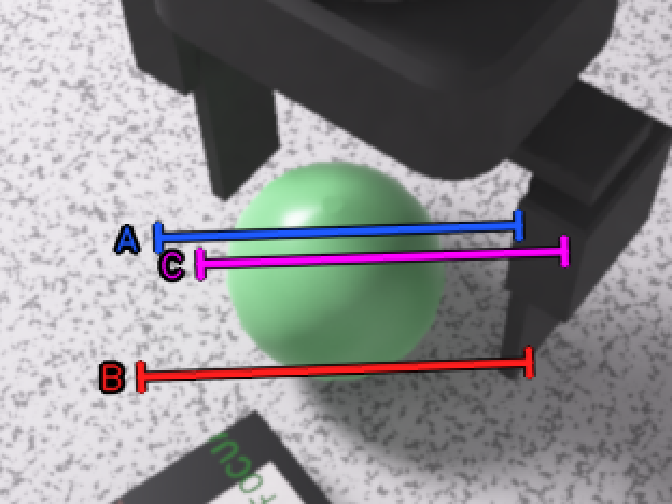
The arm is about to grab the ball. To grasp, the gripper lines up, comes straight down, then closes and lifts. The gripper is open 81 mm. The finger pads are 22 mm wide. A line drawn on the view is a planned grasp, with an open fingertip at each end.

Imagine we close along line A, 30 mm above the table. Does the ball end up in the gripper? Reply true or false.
true
